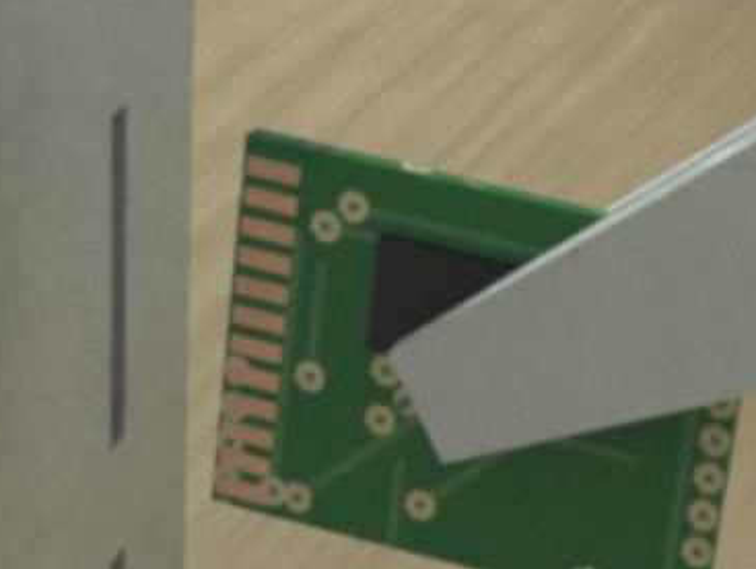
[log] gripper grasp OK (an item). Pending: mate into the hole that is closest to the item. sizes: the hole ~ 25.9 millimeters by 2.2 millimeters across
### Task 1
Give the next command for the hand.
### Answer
Turn the item 11 degrees anticlockwise, as seen from its tail end. Move the item 6.3 mm away from the viewer. Then slide it straight in.
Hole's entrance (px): [118, 282]
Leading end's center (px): [231, 317]
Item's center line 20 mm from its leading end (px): [520, 390]
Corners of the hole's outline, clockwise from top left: [111, 116], [126, 103], [125, 436], [110, 451]
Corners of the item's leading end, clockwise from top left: [244, 132], [254, 126], [219, 492], [209, 500]
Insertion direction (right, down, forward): [-0.94, -0.27, 0.20]
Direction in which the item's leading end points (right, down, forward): [-0.95, -0.25, 0.20]
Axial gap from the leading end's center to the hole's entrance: 10.9 mm
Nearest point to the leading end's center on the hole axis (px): [265, 323]
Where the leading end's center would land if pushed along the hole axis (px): [80, 275]
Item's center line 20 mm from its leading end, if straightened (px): [518, 396]
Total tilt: 1 degree
